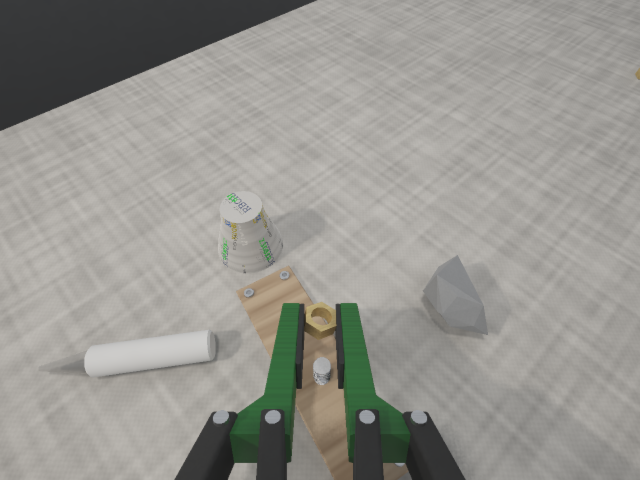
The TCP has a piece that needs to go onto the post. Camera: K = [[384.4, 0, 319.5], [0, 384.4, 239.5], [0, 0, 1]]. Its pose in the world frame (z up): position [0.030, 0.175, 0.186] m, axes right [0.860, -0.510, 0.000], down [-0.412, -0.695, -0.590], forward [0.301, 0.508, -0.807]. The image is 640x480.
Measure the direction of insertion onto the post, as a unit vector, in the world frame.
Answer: [0.00, 0.00, -1.00]
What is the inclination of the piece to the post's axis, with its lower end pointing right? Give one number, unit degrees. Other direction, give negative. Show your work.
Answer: Lower end at (318, 325)
10 mm back along its center line: (323, 311)
If it were straight, that would be at (318, 314)
The difference has a component of 4.6 px right
At about 2.46 px/mm, that's 4.6 / 2.46 = 1.9 mm
Its rear end leans asin(1.9 / 10) = 11° that way, so its lower end points left
=> -11
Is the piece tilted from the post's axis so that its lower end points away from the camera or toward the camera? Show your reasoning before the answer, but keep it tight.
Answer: Lower end at (318, 325)
10 mm back along its center line: (323, 311)
If it were straight, that would be at (318, 314)
The difference has a component of 3.6 px away from the camera
At about 2.26 px/mm, that's 3.6 / 2.26 = 1.6 mm
Its rear end leans asin(1.6 / 10) = 9° that way, so its lower end points toward the camera
=> toward
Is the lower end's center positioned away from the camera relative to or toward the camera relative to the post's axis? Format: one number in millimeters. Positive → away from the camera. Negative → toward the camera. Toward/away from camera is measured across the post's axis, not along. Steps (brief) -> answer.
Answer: Lower end at (318, 325), post at (322, 365)
Gap along the axis ≈ 13.0 mm
Pushed straight on, it lands at (318, 336)
Its miss has a component of 28.7 px away from the camera
Scale that way ≈ 2.21 px/mm
Offset = 28.7 / 2.21 = 13.0 mm
=> 13.0
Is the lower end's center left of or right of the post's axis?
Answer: left
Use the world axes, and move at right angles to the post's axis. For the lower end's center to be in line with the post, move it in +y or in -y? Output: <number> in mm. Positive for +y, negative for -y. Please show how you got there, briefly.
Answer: Move right ≈ 1.5 mm, along [0.86, -0.51, 0.00]
Move away from the camera ≈ -13.0 mm, along [0.51, 0.86, 0.00]
y: 1.5 × -0.51 + -13.0 × 0.86 = -11.9 mm
=> -11.9
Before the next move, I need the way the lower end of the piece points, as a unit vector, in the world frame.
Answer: [-0.24, -0.04, -0.97]
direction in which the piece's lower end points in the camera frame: [-0.19, 0.70, 0.69]
